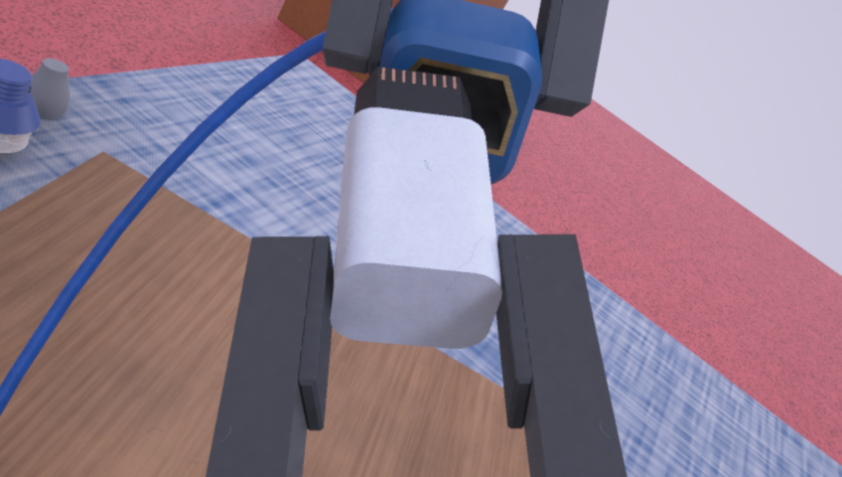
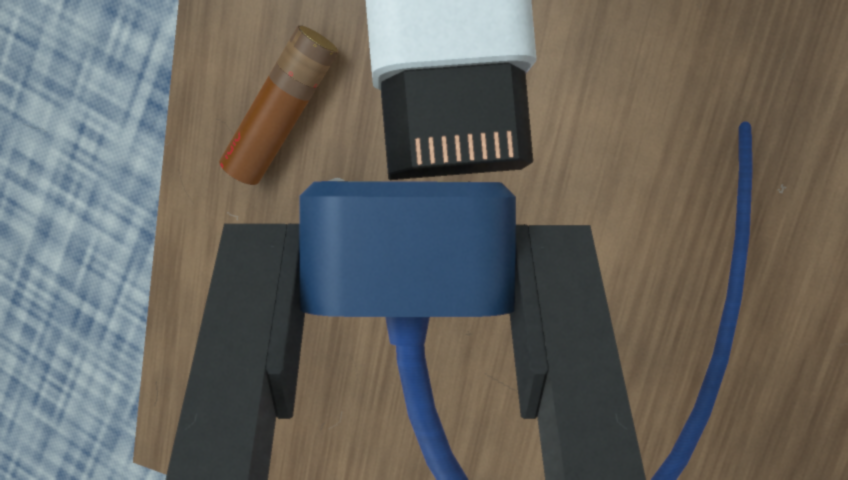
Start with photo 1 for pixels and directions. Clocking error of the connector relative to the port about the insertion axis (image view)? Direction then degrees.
CCW 2 deg
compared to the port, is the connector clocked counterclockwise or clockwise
counterclockwise
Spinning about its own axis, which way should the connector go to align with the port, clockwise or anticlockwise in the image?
It should go clockwise.
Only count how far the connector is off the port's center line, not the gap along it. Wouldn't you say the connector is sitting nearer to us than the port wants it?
Yes
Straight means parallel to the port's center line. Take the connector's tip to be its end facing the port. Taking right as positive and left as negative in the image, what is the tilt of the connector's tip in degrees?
-4°
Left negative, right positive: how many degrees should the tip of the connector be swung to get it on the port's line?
4°
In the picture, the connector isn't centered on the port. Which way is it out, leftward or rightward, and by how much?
Leftward, 7.6 mm
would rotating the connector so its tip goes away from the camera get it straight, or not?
yes
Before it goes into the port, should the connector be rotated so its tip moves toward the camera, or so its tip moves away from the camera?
It should be rotated so its tip moves away from the camera.
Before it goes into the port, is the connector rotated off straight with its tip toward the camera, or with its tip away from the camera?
It's rotated with its tip toward the camera.
